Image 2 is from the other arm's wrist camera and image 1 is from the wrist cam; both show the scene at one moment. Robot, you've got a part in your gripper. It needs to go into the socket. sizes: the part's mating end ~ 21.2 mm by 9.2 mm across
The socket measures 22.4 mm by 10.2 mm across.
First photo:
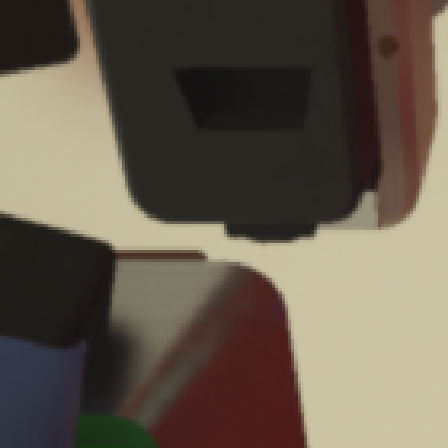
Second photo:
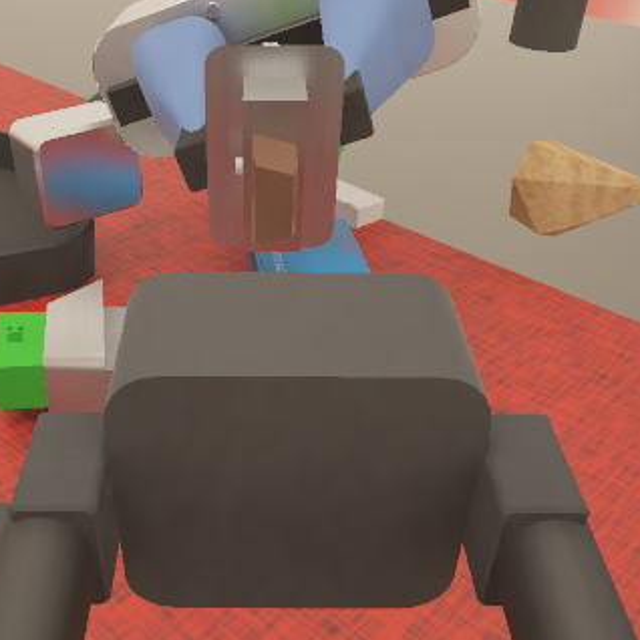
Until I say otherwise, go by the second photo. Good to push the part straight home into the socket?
Yes. It's lined up and straight, so guide it straight in.

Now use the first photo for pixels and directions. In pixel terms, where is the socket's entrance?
[246, 100]

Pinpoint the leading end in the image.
[130, 280]

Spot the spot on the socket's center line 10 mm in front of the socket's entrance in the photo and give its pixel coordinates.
[232, 121]

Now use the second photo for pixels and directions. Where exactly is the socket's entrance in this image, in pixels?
[283, 402]

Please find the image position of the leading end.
[274, 205]

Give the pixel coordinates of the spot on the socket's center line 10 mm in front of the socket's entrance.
[281, 361]

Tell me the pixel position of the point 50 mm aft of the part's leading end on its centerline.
[271, 115]

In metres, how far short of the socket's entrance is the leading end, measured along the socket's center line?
0.0630 m

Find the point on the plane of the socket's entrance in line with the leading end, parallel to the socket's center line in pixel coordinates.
[283, 404]

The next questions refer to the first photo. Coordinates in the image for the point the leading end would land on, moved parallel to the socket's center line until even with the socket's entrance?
[248, 99]
